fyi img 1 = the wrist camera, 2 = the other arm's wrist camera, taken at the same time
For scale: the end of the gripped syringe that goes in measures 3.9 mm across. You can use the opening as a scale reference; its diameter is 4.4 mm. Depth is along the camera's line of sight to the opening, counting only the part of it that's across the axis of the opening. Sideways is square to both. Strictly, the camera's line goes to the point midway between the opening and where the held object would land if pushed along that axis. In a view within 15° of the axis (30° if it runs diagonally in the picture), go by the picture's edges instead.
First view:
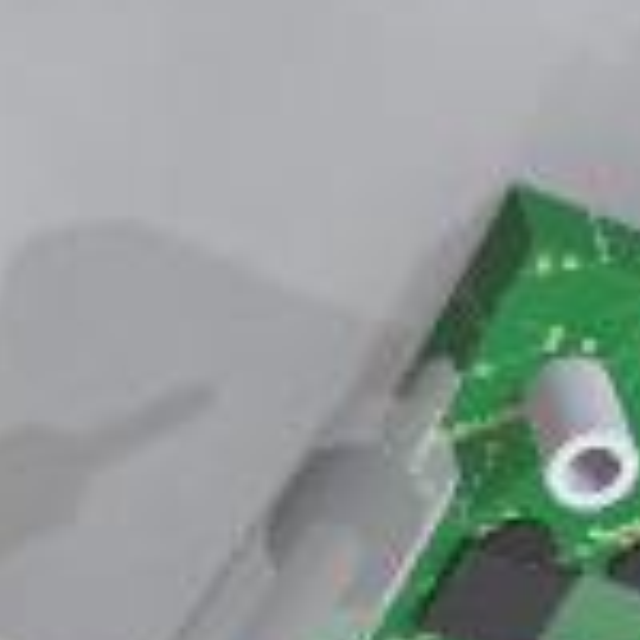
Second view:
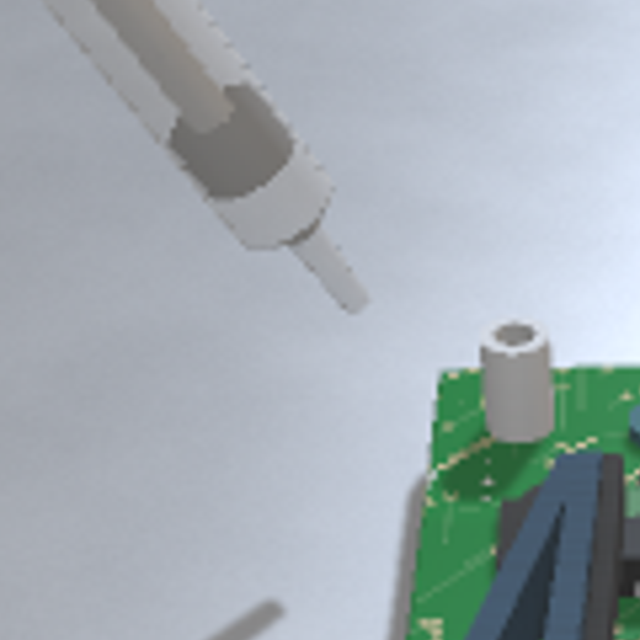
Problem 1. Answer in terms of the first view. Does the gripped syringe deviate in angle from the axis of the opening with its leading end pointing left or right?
Right

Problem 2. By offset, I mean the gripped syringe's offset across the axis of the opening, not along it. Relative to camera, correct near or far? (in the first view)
Far

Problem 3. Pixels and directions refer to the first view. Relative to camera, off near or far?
Near

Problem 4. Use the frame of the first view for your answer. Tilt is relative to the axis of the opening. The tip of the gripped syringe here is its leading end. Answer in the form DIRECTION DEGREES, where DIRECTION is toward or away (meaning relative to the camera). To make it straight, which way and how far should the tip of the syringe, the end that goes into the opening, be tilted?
toward 10.5

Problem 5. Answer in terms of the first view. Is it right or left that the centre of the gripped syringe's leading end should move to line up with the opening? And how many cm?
0.91 cm right

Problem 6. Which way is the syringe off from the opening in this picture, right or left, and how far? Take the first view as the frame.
Left, 9.1 mm
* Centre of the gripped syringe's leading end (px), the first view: (440, 376)
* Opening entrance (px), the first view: (593, 471)
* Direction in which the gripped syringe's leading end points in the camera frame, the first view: [0.40, -0.61, 0.68]
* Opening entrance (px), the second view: (514, 334)
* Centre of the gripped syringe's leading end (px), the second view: (358, 303)
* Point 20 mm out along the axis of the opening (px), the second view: (500, 160)
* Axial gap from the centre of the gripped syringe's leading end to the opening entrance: 0.16 cm
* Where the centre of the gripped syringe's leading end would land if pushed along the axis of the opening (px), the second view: (359, 316)
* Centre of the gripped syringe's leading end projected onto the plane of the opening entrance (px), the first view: (437, 365)
